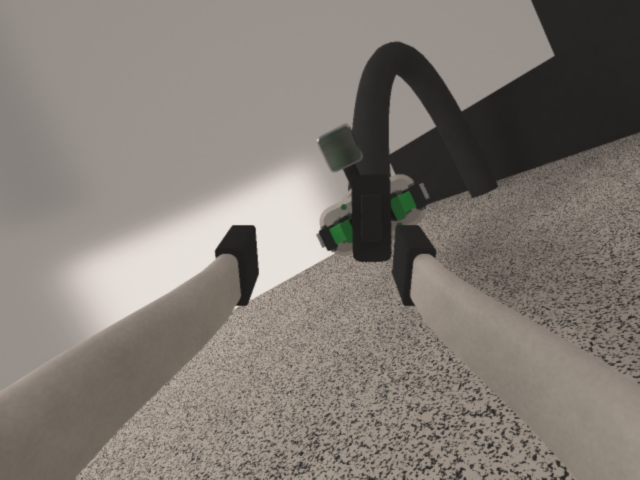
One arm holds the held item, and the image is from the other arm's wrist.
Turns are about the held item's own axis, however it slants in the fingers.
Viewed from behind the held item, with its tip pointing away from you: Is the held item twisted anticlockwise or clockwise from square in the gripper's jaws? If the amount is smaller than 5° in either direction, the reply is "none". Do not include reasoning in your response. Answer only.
anticlockwise

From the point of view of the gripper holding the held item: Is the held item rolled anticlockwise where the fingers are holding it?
yes

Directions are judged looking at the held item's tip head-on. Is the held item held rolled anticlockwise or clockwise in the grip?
clockwise

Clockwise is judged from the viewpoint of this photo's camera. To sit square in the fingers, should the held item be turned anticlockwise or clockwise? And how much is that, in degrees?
anticlockwise, 24°
